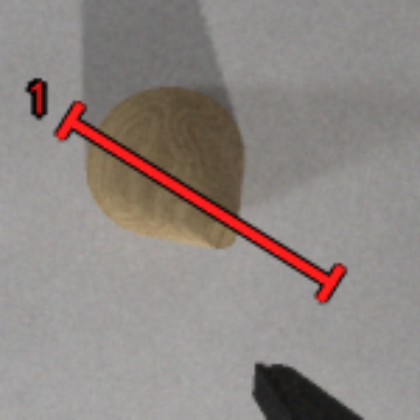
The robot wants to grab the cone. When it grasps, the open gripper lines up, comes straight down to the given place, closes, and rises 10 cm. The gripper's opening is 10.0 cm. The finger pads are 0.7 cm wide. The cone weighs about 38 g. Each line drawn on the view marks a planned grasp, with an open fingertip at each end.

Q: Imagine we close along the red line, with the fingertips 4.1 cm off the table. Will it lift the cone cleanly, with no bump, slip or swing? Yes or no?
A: Yes
